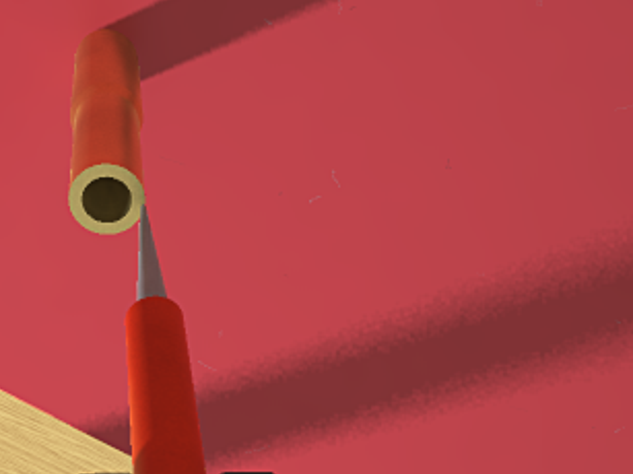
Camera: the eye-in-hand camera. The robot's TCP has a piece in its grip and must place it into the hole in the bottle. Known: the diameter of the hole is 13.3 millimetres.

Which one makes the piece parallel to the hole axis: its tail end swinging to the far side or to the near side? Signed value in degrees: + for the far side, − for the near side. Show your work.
If it were straight, the piece would be seen about 26° from end-on
It's seen about 28° from end-on
Its tail end leans 28 - 26 = 2° to the far side, so its tip points to the near side
Answer: -2
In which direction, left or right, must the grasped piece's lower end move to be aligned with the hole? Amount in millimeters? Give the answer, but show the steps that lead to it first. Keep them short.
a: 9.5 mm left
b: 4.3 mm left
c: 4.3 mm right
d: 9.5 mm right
Tip at (143,207), hole at (106,200)
Gap along the axis ≈ 1.4 mm
Pushed straight in, it lands at (142,204)
Its miss has a component of 35.8 px right
Scale that way ≈ 3.78 px/mm
Offset = 35.8 / 3.78 = 9.5 mm
Answer: a
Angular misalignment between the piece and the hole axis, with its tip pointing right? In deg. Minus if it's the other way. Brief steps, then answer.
Tip at (143,207)
50 mm back along its center line: (153,314)
If it were straight, that would be at (151,311)
The difference has a component of 2.6 px right
At about 4.58 px/mm, that's 2.6 / 4.58 = 0.6 mm
Its tail end leans asin(0.6 / 50) = 1° that way, so its tip points left
Answer: -1
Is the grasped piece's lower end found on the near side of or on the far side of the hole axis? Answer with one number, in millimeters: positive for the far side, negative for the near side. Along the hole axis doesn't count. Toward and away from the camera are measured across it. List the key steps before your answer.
Tip at (143,207), hole at (106,200)
Gap along the axis ≈ 1.4 mm
Pushed straight in, it lands at (142,204)
Its miss has a component of 5.5 px to the far side
Scale that way ≈ 3.47 px/mm
Offset = 5.5 / 3.47 = 1.6 mm
Answer: 1.6
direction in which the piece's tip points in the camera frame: [-0.08, -0.64, 0.77]
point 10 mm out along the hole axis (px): (106,217)
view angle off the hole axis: 26°
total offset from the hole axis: 9.6 mm
